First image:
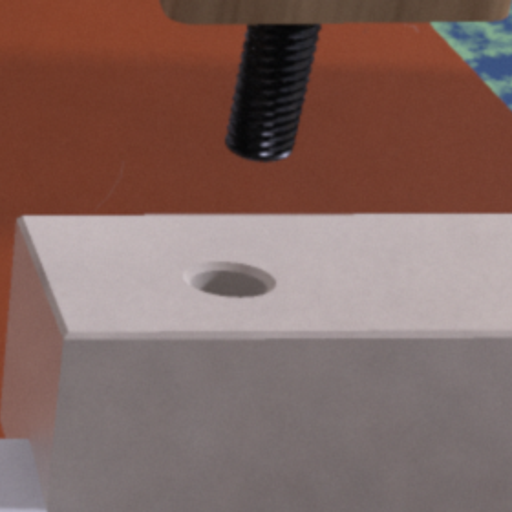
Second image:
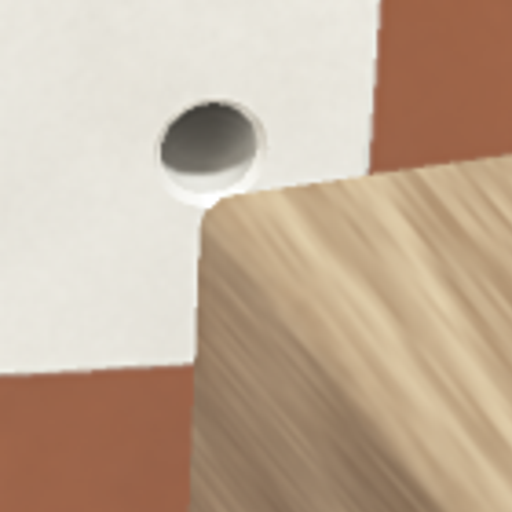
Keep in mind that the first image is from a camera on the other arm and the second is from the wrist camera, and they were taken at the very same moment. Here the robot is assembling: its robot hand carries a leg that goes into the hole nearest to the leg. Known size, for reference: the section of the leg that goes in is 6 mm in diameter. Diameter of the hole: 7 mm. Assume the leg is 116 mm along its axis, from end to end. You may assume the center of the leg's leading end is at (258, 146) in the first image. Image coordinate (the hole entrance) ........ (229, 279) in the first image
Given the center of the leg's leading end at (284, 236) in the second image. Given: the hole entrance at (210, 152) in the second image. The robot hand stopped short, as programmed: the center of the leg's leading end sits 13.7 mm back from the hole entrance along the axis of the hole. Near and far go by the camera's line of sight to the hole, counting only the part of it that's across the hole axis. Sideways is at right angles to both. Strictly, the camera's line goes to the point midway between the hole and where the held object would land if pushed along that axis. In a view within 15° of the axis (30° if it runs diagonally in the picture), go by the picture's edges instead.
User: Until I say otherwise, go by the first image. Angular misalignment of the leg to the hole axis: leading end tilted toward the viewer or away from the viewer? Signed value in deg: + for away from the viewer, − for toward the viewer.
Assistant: 10
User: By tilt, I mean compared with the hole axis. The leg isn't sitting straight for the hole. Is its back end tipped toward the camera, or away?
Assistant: Toward
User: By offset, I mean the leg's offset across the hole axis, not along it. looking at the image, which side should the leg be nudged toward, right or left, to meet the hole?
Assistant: left
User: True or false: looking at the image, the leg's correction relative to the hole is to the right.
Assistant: False
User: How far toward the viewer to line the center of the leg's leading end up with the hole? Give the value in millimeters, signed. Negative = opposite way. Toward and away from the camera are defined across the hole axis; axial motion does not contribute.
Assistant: -3
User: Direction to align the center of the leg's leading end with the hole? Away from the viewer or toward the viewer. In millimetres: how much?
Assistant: Away, 3 mm
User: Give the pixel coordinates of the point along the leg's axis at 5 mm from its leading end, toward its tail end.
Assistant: (269, 94)
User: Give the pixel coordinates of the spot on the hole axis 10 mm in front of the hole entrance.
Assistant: (245, 175)
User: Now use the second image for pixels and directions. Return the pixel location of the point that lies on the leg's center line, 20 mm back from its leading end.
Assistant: (394, 371)
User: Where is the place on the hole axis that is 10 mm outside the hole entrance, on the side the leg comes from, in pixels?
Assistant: (234, 214)
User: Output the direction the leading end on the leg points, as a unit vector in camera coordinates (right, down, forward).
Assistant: [-0.29, -0.59, 0.76]
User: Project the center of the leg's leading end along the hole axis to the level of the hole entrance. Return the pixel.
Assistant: (250, 151)
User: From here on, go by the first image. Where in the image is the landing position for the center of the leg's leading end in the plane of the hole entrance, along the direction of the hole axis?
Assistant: (236, 291)
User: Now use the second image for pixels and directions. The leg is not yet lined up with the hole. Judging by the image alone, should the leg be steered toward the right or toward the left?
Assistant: Toward the left
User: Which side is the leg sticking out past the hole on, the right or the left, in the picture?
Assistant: right
